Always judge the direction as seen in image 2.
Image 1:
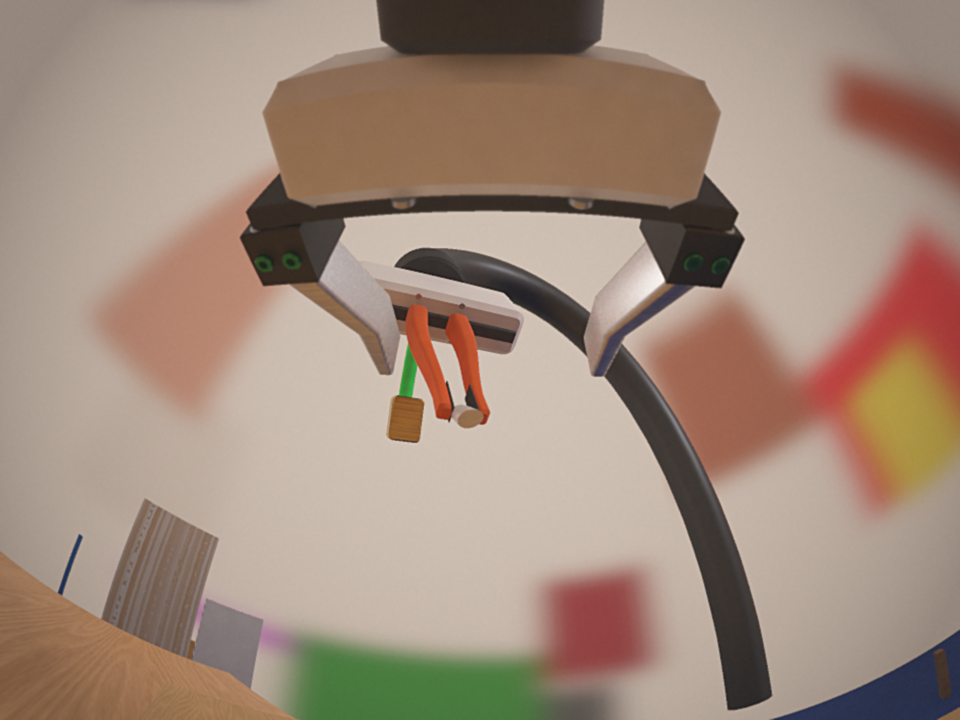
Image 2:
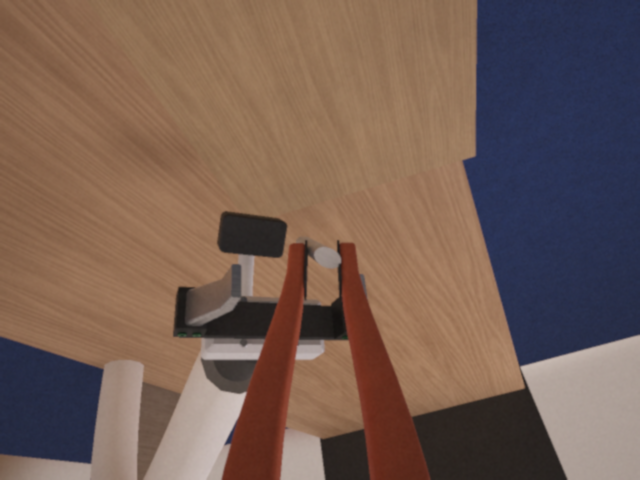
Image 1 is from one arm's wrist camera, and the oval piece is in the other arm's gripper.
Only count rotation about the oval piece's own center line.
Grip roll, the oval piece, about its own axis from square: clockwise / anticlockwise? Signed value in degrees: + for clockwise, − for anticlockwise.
27

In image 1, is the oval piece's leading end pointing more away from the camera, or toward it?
Toward
